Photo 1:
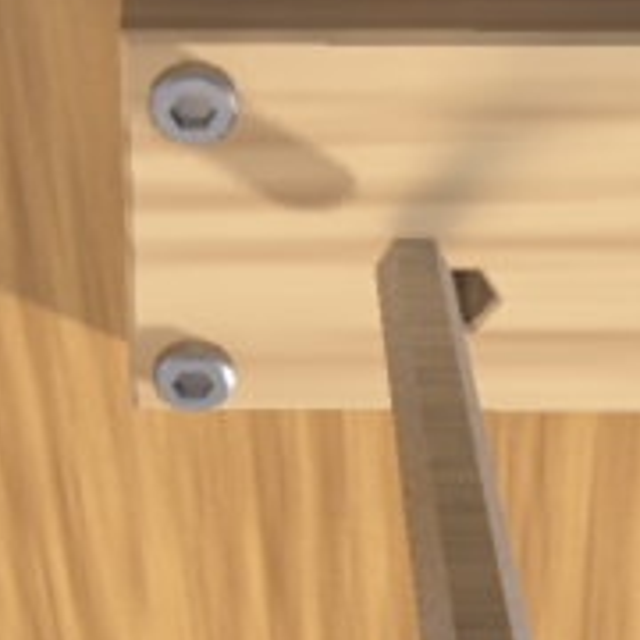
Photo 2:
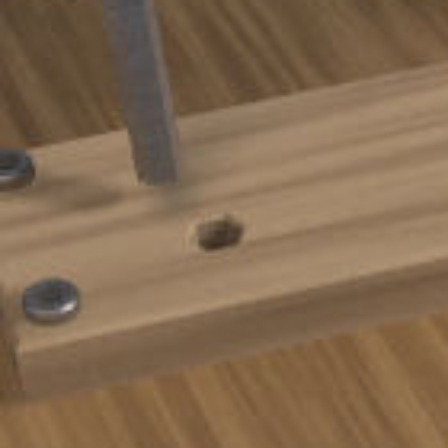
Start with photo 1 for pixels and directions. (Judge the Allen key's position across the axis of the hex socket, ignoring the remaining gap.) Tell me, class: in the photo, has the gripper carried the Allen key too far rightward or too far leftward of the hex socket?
It has carried it too far leftward.
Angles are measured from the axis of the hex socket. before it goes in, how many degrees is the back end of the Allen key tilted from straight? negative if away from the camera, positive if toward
+14.2°
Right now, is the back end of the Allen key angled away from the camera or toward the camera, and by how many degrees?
Toward the camera, 14.2 degrees
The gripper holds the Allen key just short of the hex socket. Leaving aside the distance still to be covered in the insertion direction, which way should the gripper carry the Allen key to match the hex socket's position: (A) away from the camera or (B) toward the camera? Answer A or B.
A
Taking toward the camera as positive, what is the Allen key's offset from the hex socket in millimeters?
7.8 mm
